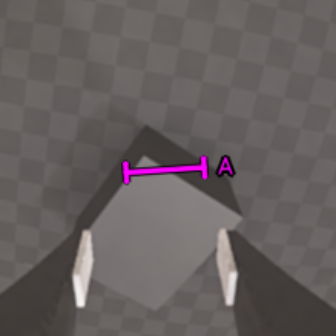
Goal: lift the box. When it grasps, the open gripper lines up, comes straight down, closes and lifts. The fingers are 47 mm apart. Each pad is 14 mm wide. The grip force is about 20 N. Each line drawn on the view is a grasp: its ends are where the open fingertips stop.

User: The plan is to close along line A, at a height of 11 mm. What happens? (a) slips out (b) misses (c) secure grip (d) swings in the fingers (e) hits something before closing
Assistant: e
